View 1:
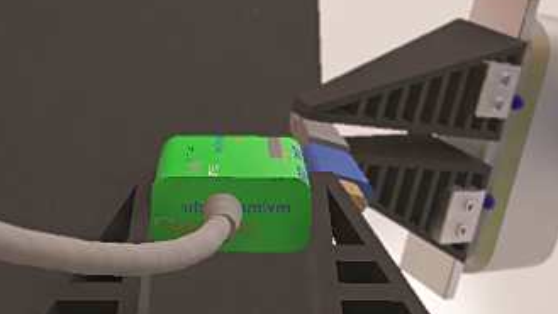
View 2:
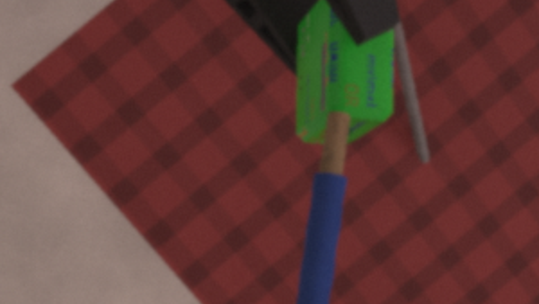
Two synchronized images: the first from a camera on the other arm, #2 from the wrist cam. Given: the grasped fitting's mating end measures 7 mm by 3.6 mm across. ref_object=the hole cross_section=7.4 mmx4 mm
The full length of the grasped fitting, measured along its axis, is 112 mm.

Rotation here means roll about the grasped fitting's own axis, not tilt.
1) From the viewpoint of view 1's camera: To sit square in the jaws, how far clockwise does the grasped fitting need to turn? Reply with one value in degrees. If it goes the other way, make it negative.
0
